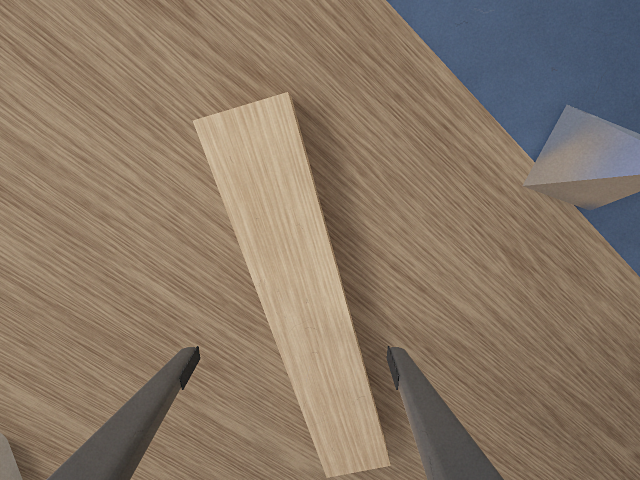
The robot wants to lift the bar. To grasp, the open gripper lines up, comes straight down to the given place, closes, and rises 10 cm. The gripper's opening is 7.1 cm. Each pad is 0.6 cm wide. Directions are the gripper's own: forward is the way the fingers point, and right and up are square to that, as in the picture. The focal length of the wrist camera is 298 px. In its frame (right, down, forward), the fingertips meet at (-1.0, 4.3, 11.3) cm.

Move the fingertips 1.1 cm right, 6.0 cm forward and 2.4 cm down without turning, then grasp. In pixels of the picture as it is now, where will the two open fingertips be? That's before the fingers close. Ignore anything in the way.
(261, 318) and (381, 318)

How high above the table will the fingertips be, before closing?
0.7 cm

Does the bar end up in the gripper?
Yes

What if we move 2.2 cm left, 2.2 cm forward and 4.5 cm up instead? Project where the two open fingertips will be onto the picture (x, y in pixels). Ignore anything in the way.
(151, 221) and (327, 222)

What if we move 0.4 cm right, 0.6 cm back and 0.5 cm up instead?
(201, 352) and (401, 352)

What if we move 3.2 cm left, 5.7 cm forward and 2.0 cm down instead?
(186, 315) and (308, 315)

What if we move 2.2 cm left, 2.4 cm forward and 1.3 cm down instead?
(175, 341) and (327, 341)
